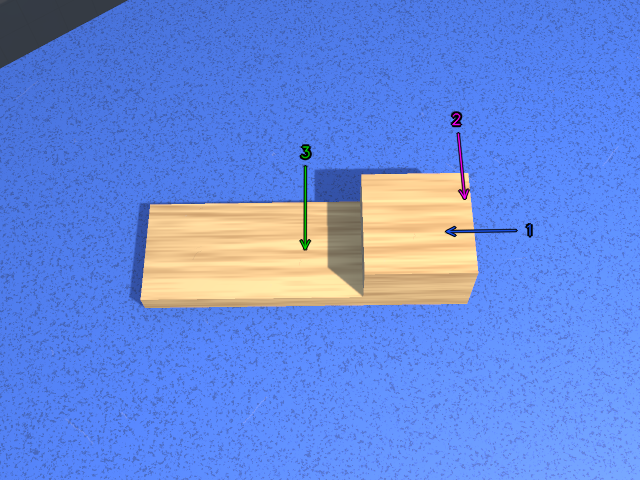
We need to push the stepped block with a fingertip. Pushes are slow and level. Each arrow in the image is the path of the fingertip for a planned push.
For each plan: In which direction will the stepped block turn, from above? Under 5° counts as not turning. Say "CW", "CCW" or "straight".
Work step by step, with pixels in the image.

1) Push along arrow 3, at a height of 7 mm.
Center of mass: (353, 245)
Path: (305, 166) to (305, 248)
Looking along the push, its line passes 24 mm right of the center of mass.
Pushing on the right turns it counterclockwise.
Answer: CCW
